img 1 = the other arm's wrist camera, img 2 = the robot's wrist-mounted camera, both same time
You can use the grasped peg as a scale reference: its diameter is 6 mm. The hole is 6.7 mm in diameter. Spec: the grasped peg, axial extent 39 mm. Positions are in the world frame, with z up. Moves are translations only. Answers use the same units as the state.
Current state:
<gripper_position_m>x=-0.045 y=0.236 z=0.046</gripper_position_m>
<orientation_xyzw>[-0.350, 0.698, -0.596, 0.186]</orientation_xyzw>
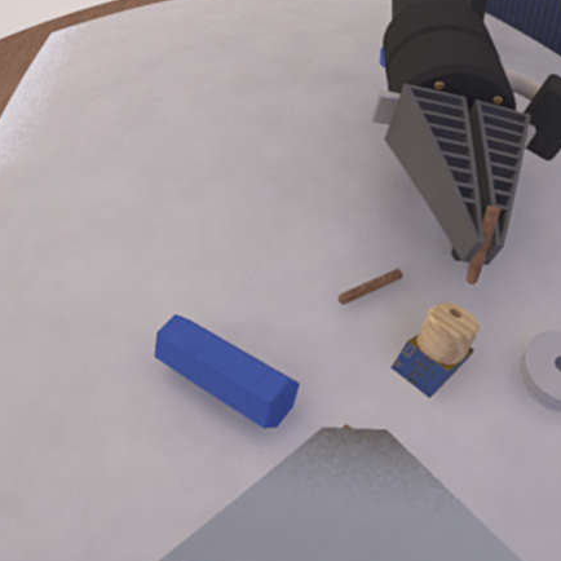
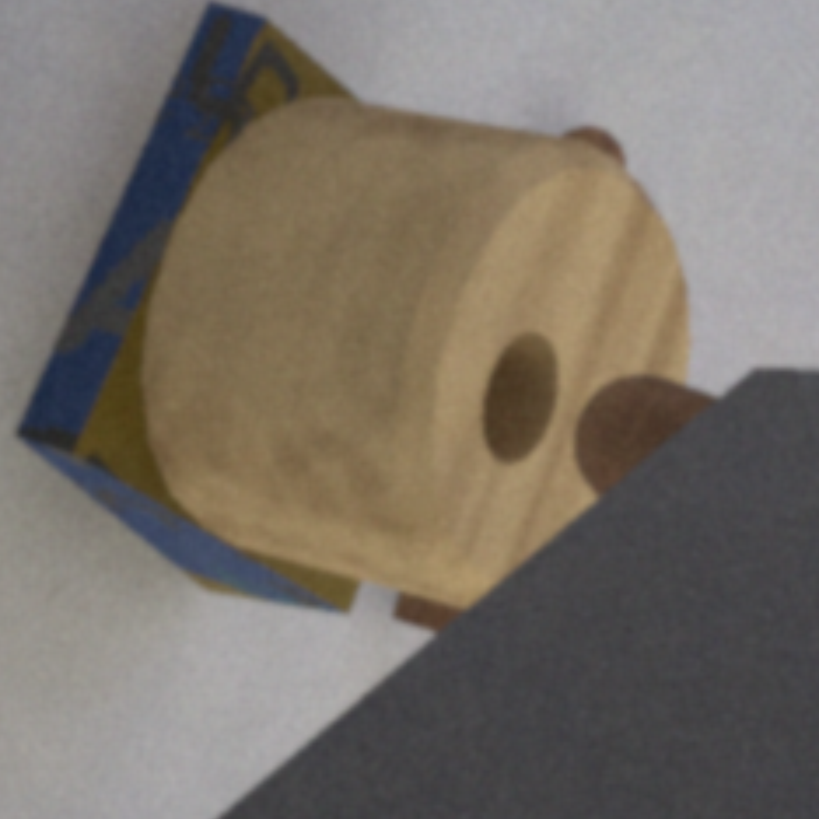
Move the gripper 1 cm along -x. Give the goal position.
x=-0.055 y=0.236 z=0.046
